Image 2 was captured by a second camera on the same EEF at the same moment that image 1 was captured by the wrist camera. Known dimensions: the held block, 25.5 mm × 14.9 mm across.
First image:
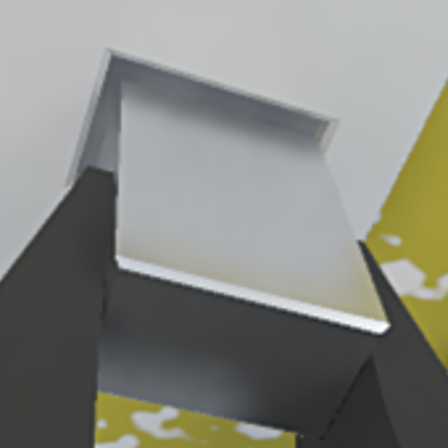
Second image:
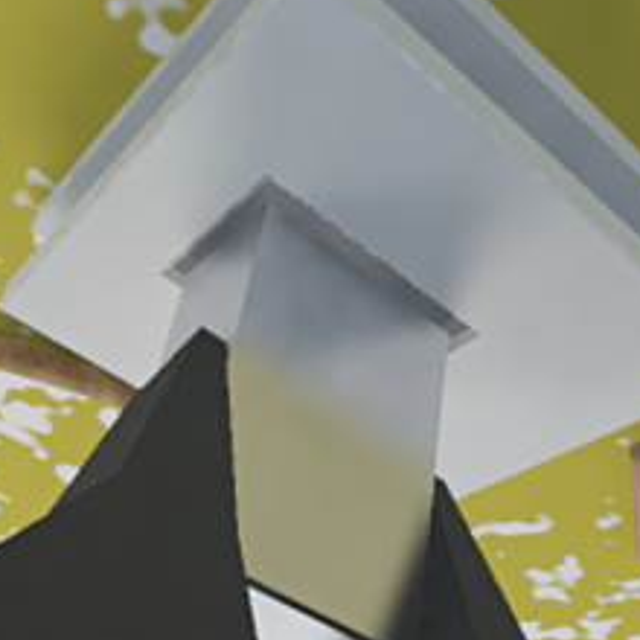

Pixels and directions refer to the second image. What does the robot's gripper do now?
It's lined up and straight, so guide it straight in.
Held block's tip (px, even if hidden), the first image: x=203, y=160
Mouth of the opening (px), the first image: x=200, y=155
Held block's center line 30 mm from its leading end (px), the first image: x=220, y=297
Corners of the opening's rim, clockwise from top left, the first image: x=110, y=56, x=331, y=125, x=278, y=241, x=72, y=185
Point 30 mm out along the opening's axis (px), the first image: x=216, y=291
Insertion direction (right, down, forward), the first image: [-0.07, -0.56, 0.82]
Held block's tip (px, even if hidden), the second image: x=319, y=301
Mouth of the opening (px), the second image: x=320, y=303
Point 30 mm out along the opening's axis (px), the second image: x=274, y=538
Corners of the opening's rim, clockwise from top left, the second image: x=170, y=273, x=268, y=184, x=469, y=334, x=361, y=397
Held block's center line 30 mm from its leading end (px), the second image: x=272, y=536
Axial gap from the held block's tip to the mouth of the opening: 0.2 mm
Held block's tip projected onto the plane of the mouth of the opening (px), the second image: x=319, y=299
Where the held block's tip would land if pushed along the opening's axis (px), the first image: x=203, y=159
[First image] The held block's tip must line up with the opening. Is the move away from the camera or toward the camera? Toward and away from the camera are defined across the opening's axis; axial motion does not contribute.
Toward
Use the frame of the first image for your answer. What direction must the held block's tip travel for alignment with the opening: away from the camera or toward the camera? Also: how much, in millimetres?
Toward, 0.6 mm
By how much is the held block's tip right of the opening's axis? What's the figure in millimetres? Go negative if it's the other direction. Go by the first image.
0.3
